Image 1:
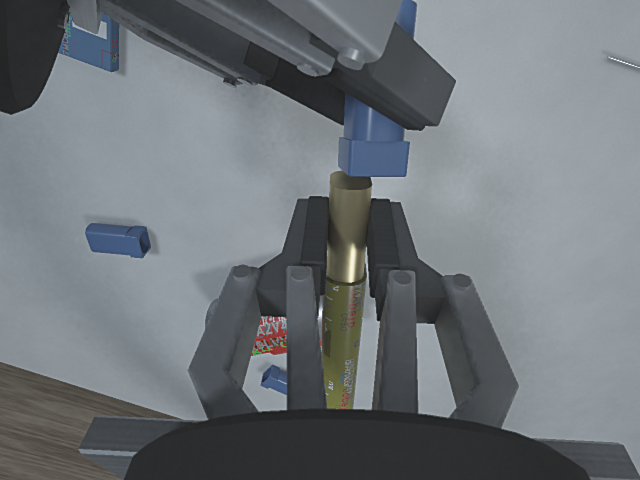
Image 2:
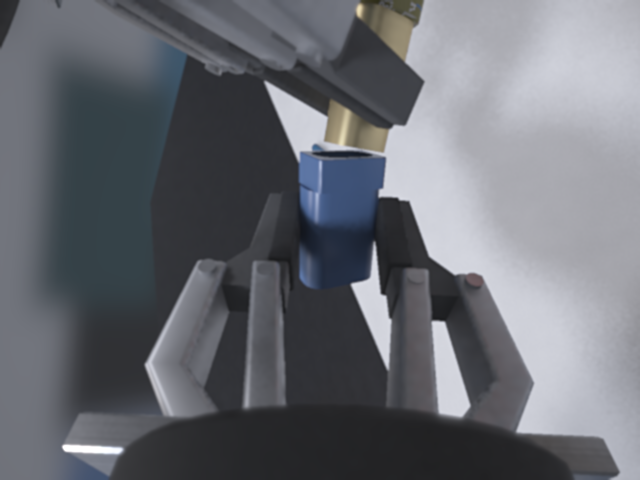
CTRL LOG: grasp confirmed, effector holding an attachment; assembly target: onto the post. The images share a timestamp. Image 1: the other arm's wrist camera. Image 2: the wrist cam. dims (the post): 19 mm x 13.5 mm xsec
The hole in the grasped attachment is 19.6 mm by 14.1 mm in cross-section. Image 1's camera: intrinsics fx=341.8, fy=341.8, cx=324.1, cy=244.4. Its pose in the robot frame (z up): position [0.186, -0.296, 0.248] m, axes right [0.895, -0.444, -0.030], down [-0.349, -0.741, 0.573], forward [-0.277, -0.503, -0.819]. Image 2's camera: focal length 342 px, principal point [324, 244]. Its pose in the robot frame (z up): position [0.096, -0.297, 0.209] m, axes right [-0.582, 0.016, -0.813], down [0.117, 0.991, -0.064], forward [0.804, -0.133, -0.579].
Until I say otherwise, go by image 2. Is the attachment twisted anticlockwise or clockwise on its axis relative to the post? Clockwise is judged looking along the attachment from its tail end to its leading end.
Anticlockwise
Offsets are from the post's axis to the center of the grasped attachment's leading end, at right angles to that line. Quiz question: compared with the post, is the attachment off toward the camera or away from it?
Away from it
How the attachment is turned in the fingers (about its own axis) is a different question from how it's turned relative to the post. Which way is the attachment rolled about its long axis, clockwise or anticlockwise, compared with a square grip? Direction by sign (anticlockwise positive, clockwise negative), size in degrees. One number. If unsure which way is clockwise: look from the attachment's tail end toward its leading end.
-25
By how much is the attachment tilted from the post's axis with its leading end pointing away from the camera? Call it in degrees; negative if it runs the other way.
-6
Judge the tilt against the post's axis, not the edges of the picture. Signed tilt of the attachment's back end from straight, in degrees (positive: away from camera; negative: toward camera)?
+6°
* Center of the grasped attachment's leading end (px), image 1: [369, 171]
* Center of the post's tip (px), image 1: [350, 179]
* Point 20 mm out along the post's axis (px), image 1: [354, 114]
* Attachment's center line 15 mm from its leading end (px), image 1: [372, 121]
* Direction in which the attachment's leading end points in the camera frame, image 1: [-0.03, 0.94, 0.34]
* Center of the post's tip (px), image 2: [354, 147]
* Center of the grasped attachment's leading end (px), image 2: [342, 154]
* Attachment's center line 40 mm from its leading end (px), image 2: [336, 266]
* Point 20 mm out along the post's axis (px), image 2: [341, 211]
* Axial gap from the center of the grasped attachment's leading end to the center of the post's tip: 3 mm
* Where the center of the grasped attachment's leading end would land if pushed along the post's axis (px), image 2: [344, 145]
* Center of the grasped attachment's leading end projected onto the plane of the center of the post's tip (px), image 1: [368, 179]
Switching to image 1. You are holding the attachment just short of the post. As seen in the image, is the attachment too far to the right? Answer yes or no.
Yes
